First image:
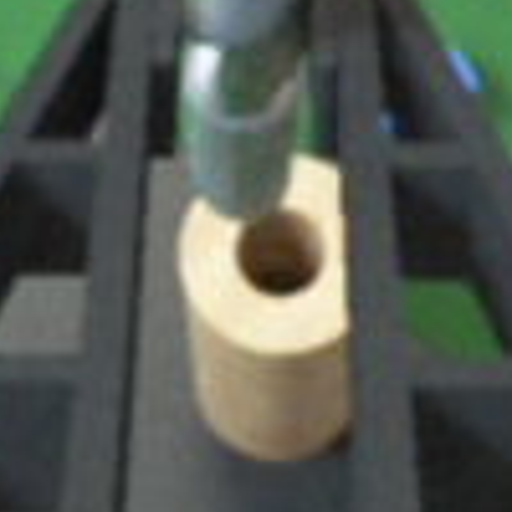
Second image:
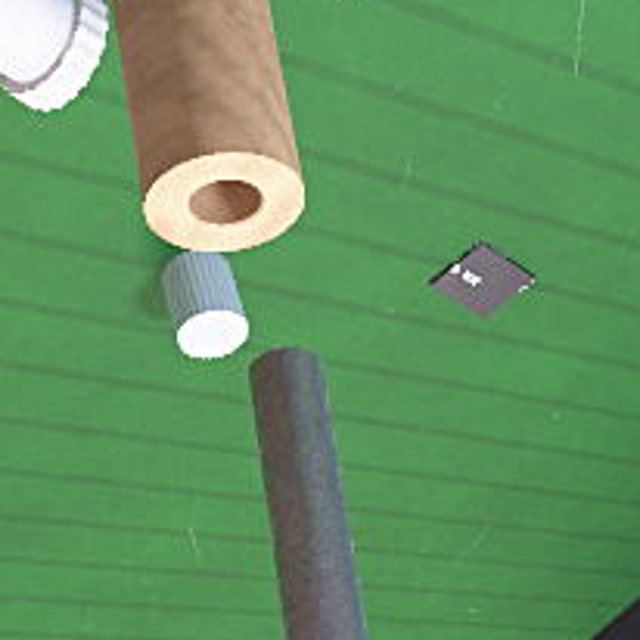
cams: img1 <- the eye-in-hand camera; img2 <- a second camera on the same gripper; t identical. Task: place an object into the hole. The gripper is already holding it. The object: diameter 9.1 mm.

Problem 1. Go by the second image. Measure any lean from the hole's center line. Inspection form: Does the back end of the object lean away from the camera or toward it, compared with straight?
The back end leans 6.8° toward the camera.

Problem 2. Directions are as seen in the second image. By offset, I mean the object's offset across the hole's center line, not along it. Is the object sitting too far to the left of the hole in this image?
No

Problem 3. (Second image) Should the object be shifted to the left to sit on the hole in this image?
Yes

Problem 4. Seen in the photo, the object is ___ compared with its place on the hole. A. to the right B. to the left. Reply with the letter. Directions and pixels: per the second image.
A
